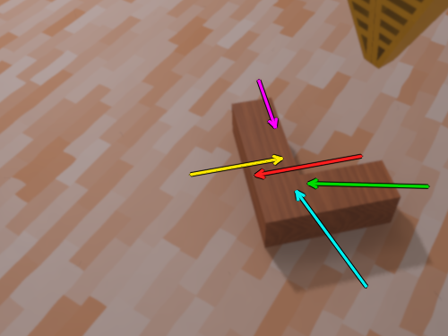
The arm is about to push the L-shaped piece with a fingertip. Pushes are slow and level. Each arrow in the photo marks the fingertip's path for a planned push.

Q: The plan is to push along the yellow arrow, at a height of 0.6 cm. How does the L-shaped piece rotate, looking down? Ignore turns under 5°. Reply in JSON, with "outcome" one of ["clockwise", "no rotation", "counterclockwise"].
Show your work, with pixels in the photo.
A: The push goes from (191, 174) to (281, 158).
In the photo, it goes mostly right.
The center of mass is at (294, 178). Projected to the push's height, it's at (294, 184).
The push's line passes above the center of mass.
Pushing right, above the center of mass, turns it clockwise.
Answer: {"outcome": "clockwise"}
